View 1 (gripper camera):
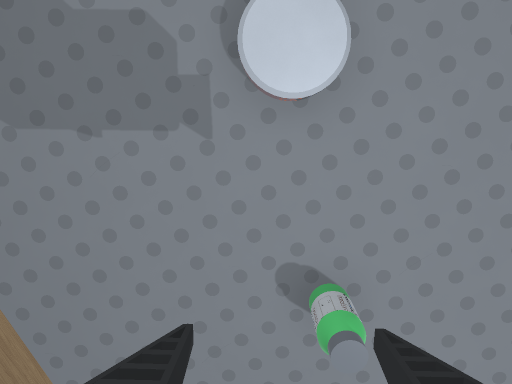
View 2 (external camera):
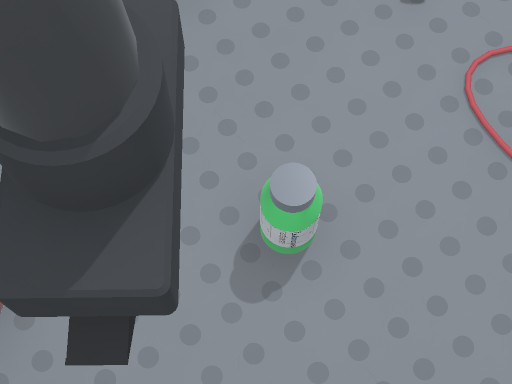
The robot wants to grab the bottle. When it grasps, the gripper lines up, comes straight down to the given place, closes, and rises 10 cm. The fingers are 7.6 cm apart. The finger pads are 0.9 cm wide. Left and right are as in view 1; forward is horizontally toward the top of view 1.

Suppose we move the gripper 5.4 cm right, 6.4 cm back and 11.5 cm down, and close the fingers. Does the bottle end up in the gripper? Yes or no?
No
